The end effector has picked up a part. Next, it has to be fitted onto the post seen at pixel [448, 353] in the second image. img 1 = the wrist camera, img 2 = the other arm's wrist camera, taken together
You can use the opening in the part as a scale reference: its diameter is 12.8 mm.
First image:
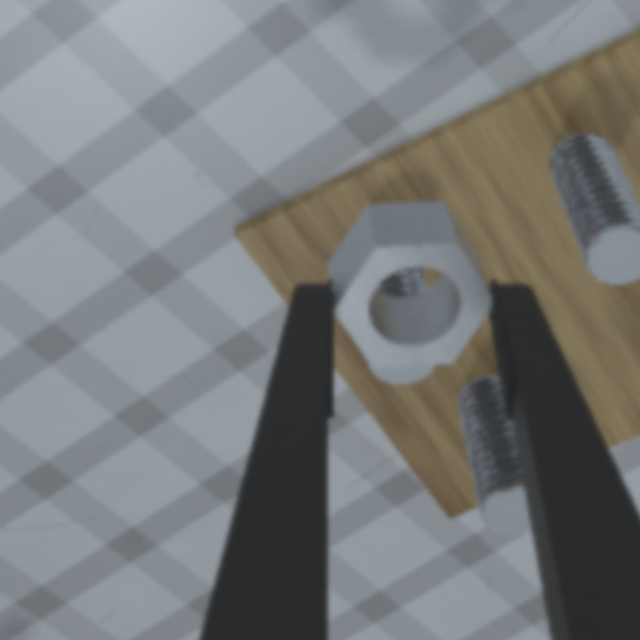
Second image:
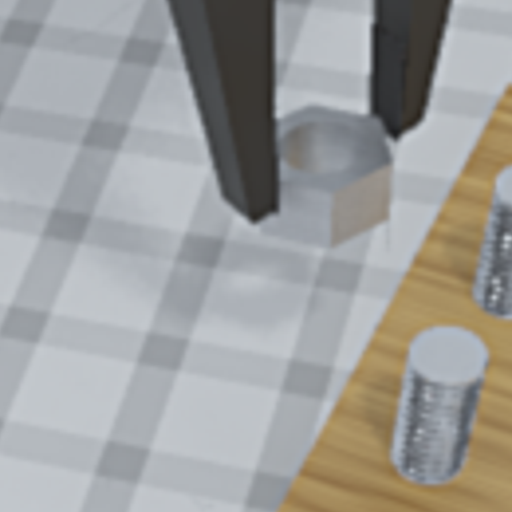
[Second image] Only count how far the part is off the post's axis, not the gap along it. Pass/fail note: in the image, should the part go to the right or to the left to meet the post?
To the right

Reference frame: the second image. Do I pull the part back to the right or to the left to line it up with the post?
right

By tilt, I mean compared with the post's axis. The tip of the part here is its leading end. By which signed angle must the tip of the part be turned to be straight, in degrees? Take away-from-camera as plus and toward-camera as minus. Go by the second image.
+5°

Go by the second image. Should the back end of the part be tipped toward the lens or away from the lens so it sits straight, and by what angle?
Toward the lens, 5°

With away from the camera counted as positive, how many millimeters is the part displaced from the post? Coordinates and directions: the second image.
18.4 mm

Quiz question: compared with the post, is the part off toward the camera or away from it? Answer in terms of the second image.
Away from it

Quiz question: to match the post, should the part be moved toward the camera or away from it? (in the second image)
Toward it

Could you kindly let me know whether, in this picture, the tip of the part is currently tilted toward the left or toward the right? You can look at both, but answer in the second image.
The tip is tilted toward the right.

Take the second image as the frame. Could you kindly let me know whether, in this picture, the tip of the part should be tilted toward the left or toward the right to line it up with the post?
The tip should be tilted toward the left.
